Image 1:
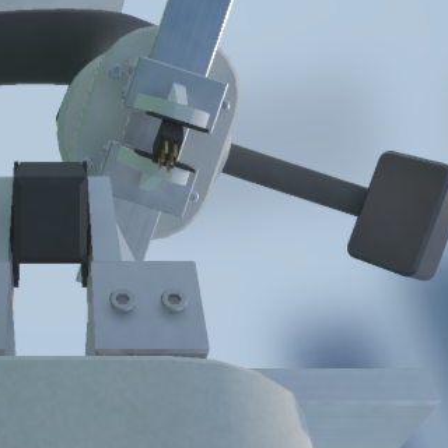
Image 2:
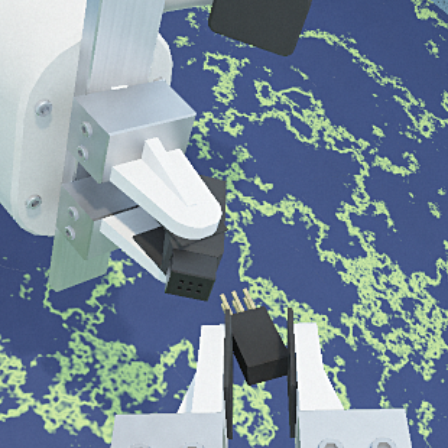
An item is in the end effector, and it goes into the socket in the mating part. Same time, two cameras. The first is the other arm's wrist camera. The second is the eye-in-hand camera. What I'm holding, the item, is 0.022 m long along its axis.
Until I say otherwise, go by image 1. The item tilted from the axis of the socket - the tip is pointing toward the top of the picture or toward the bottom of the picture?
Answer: down

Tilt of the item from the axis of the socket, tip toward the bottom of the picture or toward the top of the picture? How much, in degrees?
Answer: down, 17.1 degrees

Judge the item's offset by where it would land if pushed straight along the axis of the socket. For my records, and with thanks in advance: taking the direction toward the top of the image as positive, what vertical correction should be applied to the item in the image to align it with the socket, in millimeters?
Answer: -4.1 mm

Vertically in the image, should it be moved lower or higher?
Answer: Lower

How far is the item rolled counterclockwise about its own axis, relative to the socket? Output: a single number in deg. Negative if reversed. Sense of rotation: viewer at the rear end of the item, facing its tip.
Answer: 17.7

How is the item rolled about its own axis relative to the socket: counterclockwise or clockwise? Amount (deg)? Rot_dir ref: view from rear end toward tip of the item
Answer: counterclockwise, 17.7 degrees
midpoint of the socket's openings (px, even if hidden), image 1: (50,191)
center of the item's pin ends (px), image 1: (167,162)
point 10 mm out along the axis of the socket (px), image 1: (50,186)
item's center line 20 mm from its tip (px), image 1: (167,136)
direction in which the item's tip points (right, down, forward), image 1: [-0.15, 0.39, -0.91]
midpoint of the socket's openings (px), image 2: (190,286)
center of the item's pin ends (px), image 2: (233,297)
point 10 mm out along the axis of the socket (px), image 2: (187,314)
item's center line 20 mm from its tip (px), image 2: (265,362)
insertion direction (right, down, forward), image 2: [-0.02, -0.75, 0.66]
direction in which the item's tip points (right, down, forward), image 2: [-0.35, -0.67, 0.65]
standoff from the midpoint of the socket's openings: 30.6 mm
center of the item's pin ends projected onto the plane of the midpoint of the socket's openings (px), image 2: (235,204)
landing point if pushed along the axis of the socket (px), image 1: (189,173)
